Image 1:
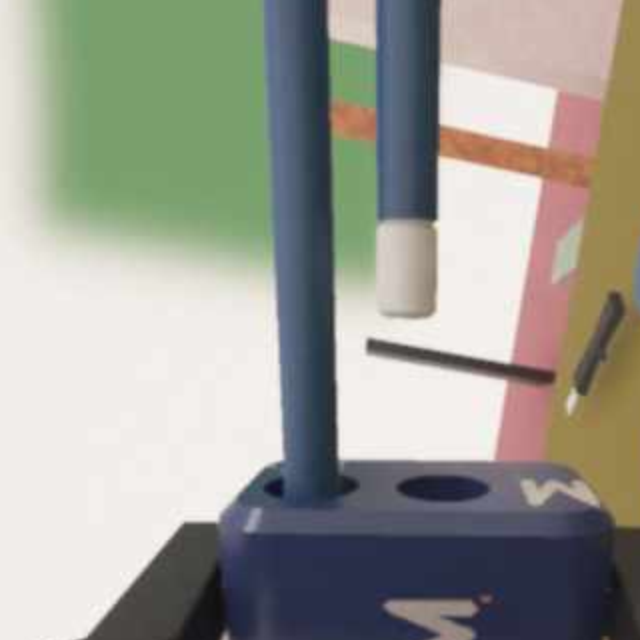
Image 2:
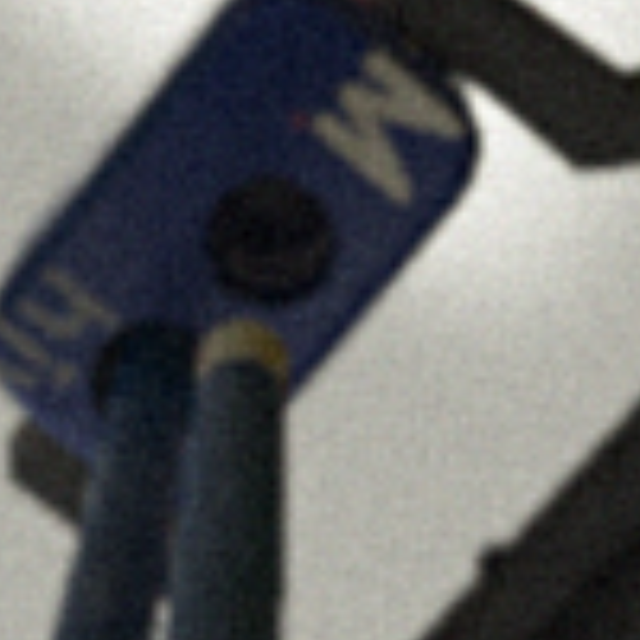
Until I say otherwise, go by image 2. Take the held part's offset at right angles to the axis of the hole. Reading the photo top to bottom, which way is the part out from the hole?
Toward the bottom
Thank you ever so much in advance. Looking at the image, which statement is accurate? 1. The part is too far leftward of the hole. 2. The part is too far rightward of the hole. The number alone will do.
1
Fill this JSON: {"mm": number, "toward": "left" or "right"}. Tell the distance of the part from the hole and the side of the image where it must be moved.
{"mm": 2.1, "toward": "right"}
